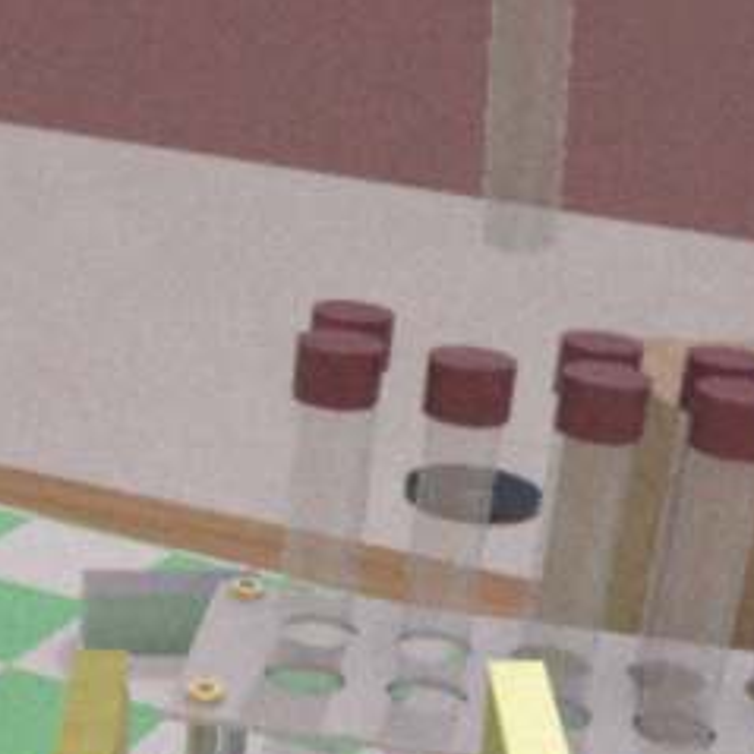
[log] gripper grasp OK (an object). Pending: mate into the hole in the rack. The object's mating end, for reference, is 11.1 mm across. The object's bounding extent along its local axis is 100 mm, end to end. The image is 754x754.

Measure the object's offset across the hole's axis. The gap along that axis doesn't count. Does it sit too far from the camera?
No.
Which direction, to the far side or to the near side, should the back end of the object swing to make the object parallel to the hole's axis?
far side
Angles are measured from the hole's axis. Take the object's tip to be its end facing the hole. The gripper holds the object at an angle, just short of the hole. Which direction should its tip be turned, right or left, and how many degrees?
Left, 4.8 degrees
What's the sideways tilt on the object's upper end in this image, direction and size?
Left, 4.8°
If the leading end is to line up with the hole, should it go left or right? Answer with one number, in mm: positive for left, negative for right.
+5
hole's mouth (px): [433, 645]
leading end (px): [519, 242]
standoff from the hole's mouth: 71 mm
